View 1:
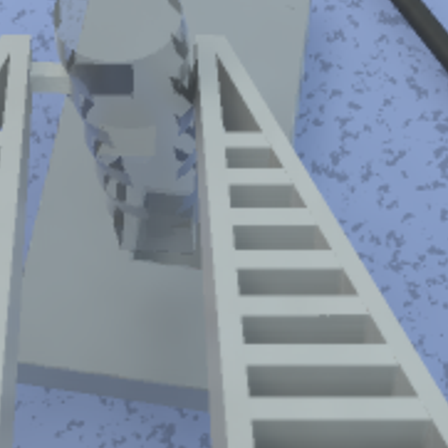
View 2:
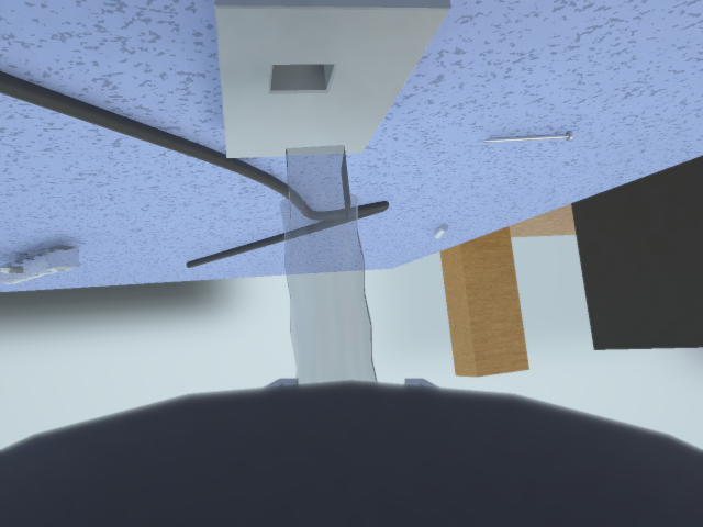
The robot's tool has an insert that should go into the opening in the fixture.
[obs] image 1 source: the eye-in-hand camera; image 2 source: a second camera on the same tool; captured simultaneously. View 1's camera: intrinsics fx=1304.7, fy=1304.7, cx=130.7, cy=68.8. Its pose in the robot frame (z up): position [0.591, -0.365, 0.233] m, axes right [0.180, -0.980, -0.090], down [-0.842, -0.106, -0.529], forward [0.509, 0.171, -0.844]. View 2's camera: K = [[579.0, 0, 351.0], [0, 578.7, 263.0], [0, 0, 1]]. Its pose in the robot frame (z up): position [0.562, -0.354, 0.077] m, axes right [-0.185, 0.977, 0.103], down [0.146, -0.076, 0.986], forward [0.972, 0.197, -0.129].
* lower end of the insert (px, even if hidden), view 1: (161, 217)
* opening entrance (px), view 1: (176, 228)
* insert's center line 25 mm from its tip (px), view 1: (148, 161)
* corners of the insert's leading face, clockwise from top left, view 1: (129, 183), (198, 186), (193, 253), (123, 249)
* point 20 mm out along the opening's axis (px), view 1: (169, 178)
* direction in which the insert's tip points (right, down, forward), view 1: [0.09, 0.44, 0.89]
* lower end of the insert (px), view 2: (314, 158)
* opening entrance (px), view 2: (301, 79)
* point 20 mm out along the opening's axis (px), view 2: (309, 161)
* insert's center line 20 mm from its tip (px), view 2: (323, 247)
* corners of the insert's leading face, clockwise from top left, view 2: (286, 148), (342, 144), (339, 167), (288, 170)
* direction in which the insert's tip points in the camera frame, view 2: [-0.11, -0.97, 0.23]
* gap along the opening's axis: 22.0 mm
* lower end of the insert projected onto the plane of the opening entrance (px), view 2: (304, 62)
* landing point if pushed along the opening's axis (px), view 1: (169, 270)
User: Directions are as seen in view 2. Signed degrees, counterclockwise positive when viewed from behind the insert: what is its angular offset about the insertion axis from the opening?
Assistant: +5
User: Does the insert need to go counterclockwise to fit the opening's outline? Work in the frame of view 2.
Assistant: No
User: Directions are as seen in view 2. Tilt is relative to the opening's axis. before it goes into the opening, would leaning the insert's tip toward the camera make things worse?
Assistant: no
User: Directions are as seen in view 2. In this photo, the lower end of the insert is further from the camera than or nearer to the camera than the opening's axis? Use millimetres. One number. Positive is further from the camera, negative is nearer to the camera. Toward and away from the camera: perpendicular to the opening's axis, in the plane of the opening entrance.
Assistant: -8.4
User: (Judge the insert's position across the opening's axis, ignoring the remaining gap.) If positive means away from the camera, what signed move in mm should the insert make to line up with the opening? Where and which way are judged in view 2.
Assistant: +8.4 mm
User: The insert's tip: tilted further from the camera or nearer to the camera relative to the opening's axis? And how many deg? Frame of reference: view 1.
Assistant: further, 6°
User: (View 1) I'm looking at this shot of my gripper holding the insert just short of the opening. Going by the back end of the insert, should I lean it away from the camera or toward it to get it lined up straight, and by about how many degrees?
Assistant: Away from the camera, 6°
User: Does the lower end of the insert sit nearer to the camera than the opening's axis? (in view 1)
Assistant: yes
